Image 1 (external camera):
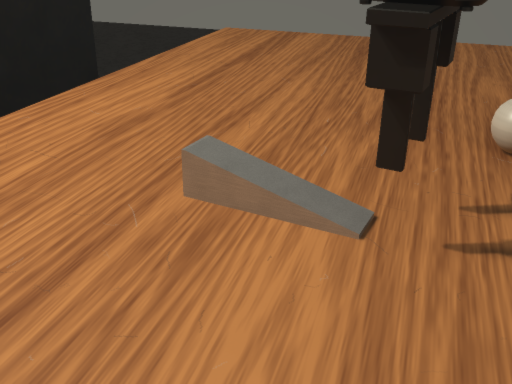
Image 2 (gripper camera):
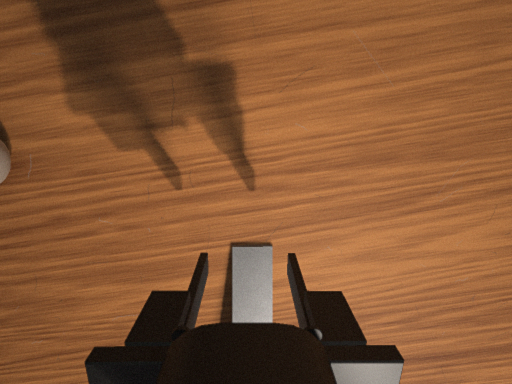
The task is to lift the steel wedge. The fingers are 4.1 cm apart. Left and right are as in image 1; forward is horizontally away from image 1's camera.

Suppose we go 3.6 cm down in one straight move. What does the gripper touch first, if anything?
Nothing
